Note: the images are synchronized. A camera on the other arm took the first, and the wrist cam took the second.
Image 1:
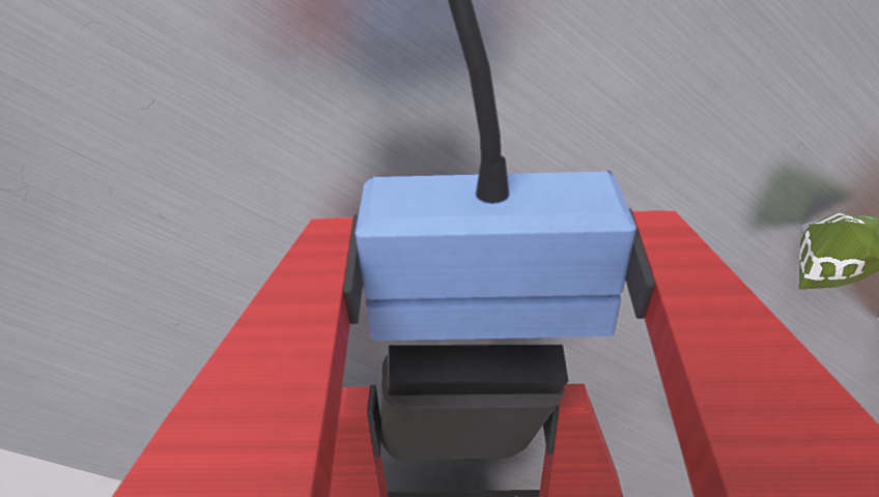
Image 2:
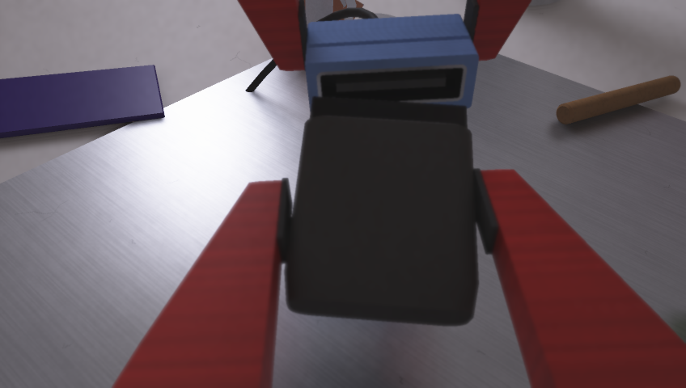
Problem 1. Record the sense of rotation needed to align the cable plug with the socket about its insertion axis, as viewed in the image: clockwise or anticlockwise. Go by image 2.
anticlockwise
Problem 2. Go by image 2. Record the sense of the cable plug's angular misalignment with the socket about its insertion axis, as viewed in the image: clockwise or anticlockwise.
clockwise
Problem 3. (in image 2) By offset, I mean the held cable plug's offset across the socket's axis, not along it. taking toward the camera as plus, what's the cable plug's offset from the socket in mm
+2 mm
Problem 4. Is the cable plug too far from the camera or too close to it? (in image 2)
Too close to the camera, by 2 mm.
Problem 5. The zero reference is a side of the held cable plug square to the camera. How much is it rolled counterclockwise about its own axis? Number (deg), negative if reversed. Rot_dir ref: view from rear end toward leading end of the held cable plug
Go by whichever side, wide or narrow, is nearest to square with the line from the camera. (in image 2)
-2.9
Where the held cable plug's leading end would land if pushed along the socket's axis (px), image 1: (478, 314)
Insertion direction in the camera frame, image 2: [-0.02, -0.70, 0.72]
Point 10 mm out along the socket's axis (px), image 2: (395, 109)
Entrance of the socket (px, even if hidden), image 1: (489, 306)
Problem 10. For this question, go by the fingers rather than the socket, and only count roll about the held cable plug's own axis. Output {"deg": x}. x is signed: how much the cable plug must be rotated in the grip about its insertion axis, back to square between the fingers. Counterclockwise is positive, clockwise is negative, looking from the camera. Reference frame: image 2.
{"deg": 2.1}
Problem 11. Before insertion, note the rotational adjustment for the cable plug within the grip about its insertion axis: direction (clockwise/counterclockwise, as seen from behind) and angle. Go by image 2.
Counterclockwise, 2.1°
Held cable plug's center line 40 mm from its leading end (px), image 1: (455, 427)
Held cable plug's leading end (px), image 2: (387, 111)
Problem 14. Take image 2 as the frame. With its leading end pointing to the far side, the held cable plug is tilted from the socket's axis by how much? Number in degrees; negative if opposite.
-17.5
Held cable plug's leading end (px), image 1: (478, 362)
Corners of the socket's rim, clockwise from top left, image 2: (319, 75), (463, 67), (459, 98), (322, 105)
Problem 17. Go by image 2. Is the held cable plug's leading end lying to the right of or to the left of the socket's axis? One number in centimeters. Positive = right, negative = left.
-0.2
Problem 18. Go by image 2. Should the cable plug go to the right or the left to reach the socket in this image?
The right
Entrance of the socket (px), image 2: (391, 86)
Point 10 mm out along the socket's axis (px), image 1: (488, 345)
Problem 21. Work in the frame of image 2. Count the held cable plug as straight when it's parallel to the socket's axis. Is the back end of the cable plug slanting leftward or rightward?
It slants leftward.
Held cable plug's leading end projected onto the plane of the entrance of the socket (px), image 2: (383, 81)
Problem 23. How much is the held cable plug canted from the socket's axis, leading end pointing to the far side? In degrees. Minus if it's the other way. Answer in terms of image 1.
-18.3
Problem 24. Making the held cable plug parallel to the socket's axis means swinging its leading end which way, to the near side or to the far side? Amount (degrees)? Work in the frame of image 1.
Far side, 18.3°
